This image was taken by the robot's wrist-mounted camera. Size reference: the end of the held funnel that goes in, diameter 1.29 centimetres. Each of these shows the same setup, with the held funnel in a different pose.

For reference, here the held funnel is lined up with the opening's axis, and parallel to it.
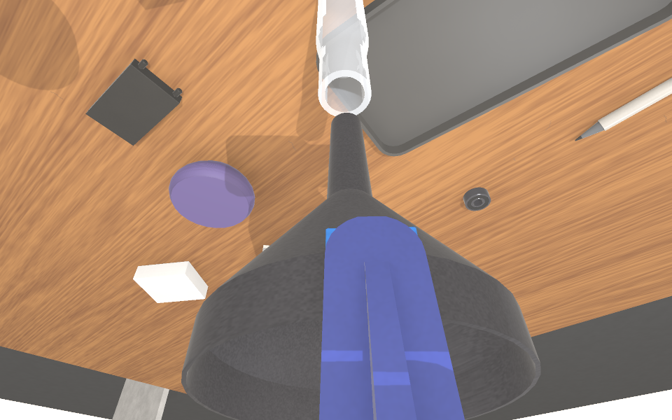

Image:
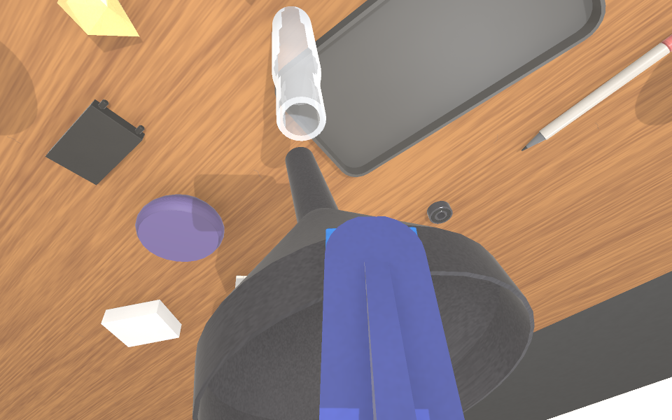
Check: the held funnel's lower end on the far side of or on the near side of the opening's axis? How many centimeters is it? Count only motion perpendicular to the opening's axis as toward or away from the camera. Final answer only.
0.18 cm to the far side
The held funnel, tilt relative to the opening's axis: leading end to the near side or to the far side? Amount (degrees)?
5° to the far side
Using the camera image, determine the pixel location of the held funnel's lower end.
(299, 159)
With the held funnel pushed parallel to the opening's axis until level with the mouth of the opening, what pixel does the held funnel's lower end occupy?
(296, 124)

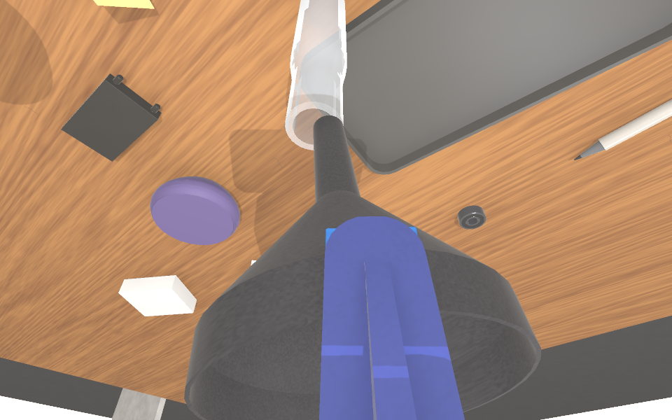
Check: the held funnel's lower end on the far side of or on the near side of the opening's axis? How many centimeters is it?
0.04 cm to the near side
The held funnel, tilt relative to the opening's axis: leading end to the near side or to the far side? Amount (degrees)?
1° to the far side
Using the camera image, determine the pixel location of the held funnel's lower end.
(328, 128)
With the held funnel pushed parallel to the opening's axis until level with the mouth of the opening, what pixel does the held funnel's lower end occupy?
(328, 127)

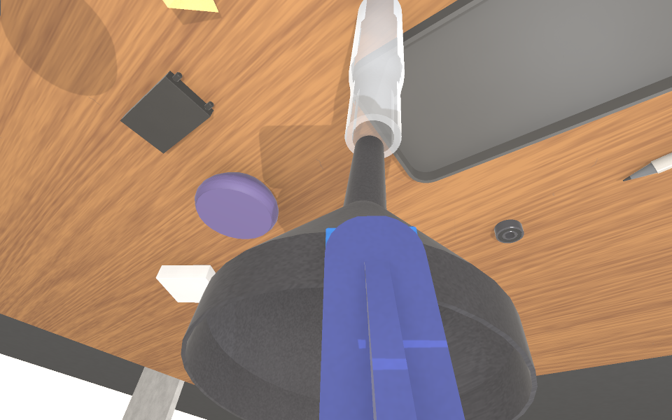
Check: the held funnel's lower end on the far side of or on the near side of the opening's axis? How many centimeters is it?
0.33 cm to the far side
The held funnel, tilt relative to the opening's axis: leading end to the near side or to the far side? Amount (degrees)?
7° to the far side
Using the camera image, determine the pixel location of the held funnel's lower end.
(369, 148)
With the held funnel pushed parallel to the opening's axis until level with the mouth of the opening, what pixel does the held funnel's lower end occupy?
(369, 145)

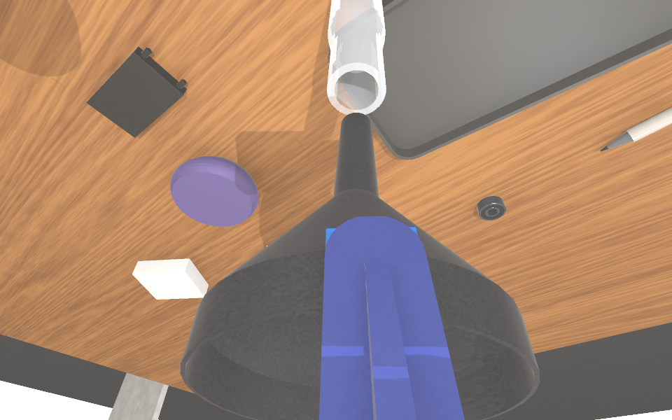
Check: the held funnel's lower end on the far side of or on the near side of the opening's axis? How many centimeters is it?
0.85 cm to the far side
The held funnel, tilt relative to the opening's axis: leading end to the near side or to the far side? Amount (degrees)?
0°
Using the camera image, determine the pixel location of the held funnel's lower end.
(356, 125)
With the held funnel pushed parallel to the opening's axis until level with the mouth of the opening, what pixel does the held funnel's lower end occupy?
(356, 112)

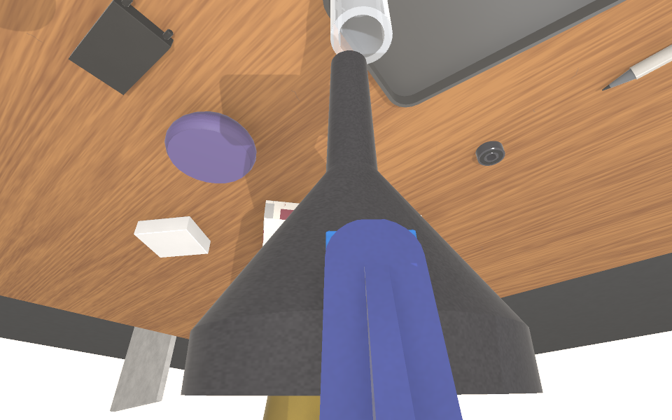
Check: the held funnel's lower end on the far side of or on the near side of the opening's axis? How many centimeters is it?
0.29 cm to the near side
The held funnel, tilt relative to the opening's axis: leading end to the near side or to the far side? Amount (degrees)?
9° to the near side
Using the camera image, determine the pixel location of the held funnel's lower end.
(348, 64)
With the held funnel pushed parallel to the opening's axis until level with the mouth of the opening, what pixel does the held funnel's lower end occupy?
(347, 30)

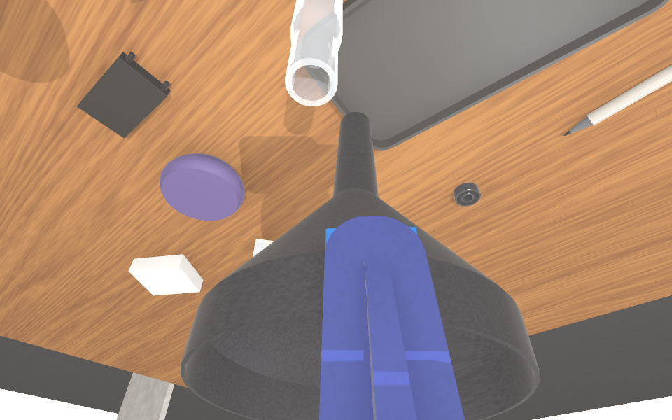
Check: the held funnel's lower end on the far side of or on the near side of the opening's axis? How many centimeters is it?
0.10 cm to the far side
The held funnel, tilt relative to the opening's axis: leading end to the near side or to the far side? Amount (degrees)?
0°
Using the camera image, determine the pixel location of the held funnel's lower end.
(355, 124)
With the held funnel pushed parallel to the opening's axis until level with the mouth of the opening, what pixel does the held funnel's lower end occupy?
(353, 87)

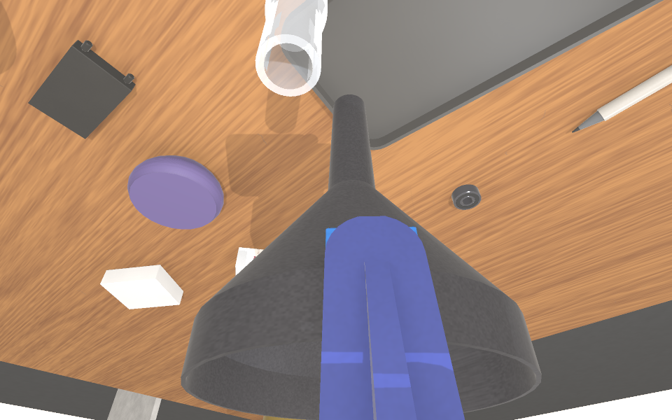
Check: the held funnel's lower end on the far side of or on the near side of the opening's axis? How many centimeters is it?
1.16 cm to the far side
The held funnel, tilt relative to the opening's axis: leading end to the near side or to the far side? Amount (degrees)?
5° to the near side
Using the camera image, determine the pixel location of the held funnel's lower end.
(349, 107)
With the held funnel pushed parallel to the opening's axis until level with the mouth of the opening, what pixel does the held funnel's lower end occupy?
(348, 103)
